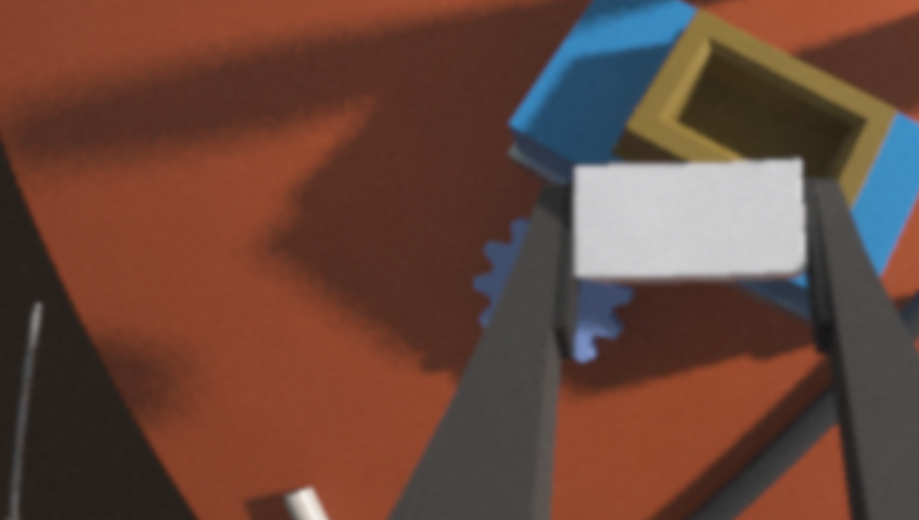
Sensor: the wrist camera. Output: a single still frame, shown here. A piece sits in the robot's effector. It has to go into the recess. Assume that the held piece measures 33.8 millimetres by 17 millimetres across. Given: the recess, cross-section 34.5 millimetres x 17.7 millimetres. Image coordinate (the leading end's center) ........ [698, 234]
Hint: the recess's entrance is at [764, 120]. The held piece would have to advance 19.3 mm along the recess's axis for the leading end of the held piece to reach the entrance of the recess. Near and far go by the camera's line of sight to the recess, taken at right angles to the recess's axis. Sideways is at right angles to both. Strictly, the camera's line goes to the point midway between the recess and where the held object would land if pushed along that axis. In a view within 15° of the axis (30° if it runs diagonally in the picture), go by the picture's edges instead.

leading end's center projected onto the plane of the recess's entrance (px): [690, 252]
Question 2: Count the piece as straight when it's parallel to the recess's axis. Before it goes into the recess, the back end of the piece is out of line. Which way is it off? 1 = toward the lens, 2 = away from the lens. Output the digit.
1
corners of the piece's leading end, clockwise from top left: [602, 189], [793, 183], [798, 277], [603, 282]
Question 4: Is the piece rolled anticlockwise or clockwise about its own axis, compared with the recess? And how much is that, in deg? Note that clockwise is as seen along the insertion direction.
anticlockwise, 29.9°
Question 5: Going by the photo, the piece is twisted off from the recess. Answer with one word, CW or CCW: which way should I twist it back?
CW
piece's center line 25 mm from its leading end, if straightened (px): [712, 204]
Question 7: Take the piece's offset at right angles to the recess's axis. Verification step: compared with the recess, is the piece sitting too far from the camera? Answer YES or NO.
NO
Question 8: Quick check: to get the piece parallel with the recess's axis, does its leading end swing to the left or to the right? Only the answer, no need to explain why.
left
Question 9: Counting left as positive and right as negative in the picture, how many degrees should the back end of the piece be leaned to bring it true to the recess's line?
-4.9°
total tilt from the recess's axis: 10.3°
